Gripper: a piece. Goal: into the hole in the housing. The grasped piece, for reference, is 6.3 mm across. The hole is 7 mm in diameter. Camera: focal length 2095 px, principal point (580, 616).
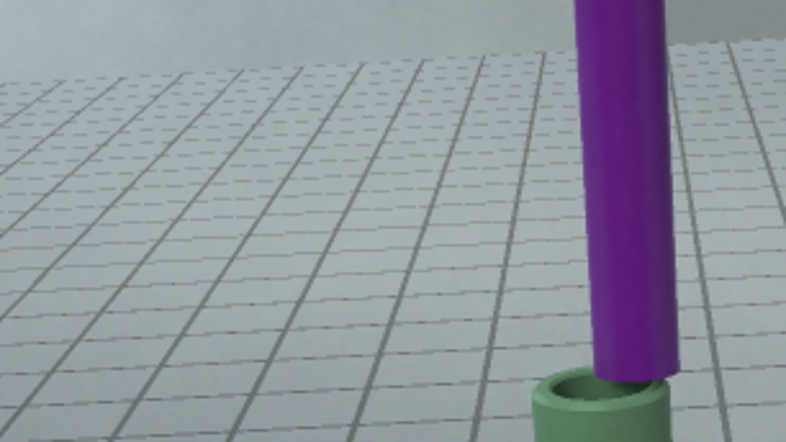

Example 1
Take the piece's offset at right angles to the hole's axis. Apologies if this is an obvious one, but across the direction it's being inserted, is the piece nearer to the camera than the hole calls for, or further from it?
further
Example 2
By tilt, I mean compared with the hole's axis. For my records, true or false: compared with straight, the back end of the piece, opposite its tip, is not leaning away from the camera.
False
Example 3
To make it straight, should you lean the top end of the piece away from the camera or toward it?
toward
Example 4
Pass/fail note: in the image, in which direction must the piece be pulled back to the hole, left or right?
Left
